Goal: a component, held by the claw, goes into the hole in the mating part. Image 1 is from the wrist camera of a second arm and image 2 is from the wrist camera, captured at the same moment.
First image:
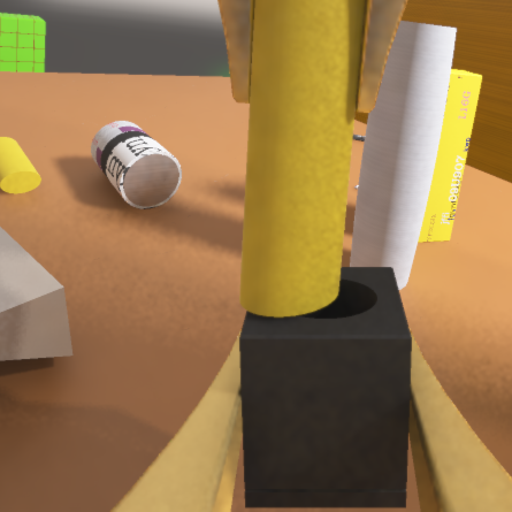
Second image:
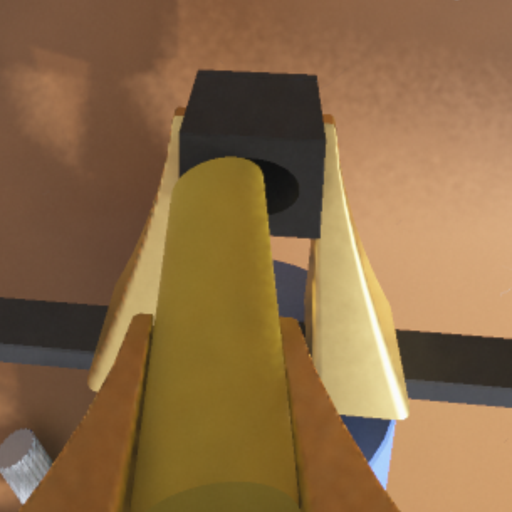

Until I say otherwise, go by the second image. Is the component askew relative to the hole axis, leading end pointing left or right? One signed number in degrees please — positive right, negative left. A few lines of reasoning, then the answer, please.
Leading end at [216, 188]
50 mm back along its center line: [213, 410]
If it were straight, that would be at [181, 408]
The difference has a component of 32.2 px right
At about 8.21 px/mm, that's 32.2 / 8.21 = 3.9 mm
Its rear end leans asin(3.9 / 50) = 4° that way, so its leading end points left
Answer: -4

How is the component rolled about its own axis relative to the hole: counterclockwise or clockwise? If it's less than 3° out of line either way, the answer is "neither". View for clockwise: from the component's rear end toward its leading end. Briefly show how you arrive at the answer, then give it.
Across its leading end, its midline runs from [173, 206] to [260, 171]
Matched to the hole, that would run from [168, 187] to [264, 189]
So it's rolled about 25° counterclockwise
Answer: Counterclockwise

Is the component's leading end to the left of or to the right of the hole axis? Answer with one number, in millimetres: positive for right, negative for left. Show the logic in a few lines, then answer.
Leading end at [216, 188], hole at [250, 187]
Gap along the axis ≈ 0.8 mm
Pushed straight in, it lands at [217, 186]
Its miss has a component of 33.0 px left
Scale that way ≈ 5.19 px/mm
Offset = 33.0 / 5.19 = 6.4 mm
Answer: -6.4

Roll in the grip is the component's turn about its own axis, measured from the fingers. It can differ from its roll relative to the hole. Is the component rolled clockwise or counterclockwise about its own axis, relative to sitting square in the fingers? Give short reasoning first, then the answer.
Across its leading end, its midline runs from [173, 206] to [260, 171]
Square in the fingers, that would run from [168, 187] to [264, 189]
So it's rolled about 25° counterclockwise
Answer: Counterclockwise

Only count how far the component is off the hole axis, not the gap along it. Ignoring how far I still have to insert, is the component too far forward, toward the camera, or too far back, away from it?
It's too far back.

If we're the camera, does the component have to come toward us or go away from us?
toward us
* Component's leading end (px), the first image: [290, 293]
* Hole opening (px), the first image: [325, 296]
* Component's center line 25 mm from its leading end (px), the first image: [300, 162]
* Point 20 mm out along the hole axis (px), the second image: [245, 252]
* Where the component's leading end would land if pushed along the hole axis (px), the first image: [290, 297]

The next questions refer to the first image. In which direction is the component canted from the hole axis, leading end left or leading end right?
Left

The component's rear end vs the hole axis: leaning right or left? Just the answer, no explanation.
Right
